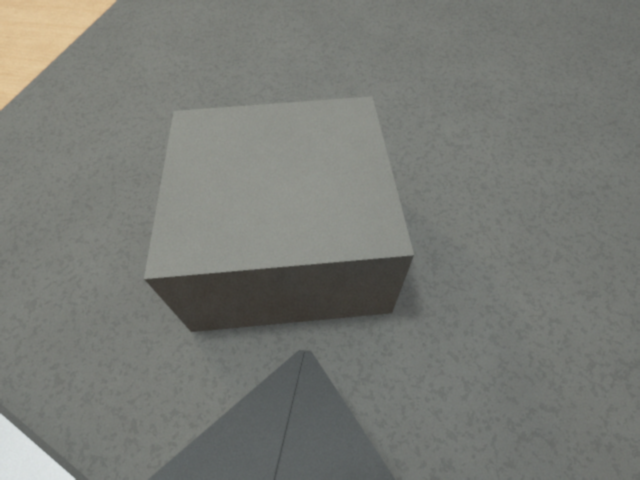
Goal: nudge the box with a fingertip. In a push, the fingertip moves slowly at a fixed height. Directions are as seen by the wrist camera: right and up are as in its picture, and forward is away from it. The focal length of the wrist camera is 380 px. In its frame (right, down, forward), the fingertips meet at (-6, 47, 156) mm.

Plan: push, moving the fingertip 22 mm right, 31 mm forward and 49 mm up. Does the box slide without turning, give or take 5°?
No

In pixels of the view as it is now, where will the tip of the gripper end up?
(351, 236)

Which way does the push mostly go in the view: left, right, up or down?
up

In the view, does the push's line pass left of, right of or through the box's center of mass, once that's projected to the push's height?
Right of it

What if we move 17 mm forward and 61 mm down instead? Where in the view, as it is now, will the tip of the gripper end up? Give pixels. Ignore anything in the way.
(306, 476)

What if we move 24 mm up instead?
(304, 294)
